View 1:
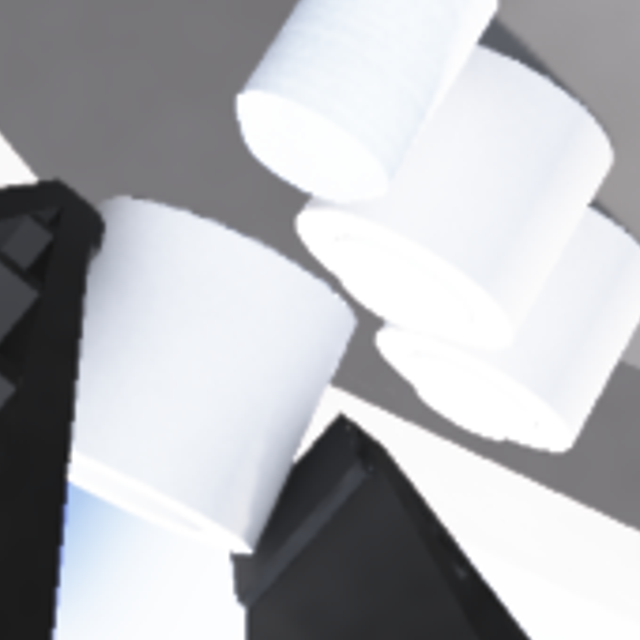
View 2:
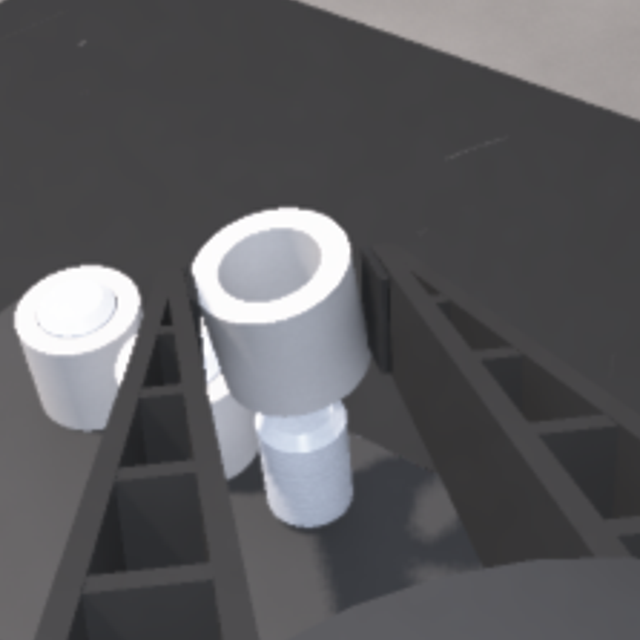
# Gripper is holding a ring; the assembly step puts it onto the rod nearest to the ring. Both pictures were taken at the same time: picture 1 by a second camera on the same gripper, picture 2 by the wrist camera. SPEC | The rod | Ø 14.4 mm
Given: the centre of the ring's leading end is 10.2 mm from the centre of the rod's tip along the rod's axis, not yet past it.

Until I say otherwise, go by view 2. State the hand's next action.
Swing the ring's tail end 6° right, pivoting on its leading end. Move the ring 0.7 mm closer to the camera. Then slide it straight on.
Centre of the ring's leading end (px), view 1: (227, 264)
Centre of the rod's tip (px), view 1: (298, 164)
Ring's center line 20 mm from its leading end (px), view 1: (120, 488)
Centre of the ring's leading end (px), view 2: (296, 360)
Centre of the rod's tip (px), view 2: (299, 410)
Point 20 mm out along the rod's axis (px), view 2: (287, 317)
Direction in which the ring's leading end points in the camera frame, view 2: [0.29, 0.61, 0.74]
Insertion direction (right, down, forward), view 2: [0.18, 0.64, 0.74]
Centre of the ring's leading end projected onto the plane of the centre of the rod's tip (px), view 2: (302, 406)
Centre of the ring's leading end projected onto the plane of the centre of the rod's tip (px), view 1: (291, 162)
